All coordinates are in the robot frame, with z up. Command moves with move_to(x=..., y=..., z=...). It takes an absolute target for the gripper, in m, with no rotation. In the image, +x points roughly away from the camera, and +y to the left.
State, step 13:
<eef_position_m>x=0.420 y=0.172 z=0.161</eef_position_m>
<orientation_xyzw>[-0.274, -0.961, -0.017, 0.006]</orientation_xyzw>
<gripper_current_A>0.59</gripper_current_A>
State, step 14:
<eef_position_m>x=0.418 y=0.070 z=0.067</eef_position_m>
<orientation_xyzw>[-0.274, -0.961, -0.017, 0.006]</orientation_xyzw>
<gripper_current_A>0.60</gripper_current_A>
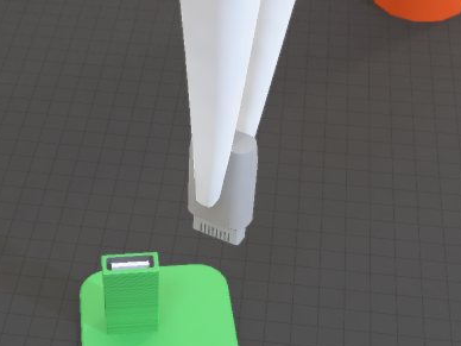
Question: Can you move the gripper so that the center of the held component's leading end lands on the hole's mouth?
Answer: move_to(x=0.428, y=0.099, z=0.042)
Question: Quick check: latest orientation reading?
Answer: [-0.274, -0.961, -0.017, 0.006]
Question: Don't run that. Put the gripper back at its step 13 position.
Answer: move_to(x=0.420, y=0.172, z=0.161)
